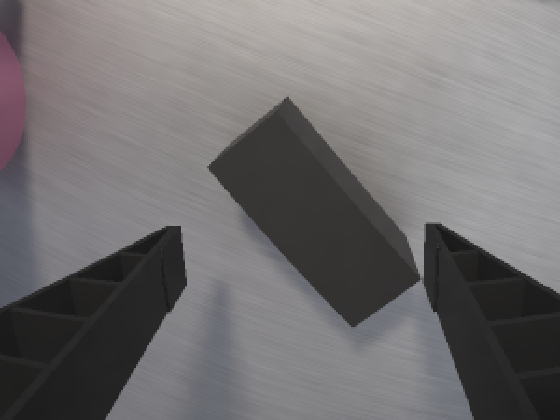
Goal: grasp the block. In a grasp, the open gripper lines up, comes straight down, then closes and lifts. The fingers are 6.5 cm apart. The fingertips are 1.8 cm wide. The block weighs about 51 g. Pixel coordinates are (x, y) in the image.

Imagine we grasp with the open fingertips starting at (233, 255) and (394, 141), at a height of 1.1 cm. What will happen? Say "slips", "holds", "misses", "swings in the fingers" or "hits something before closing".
holds
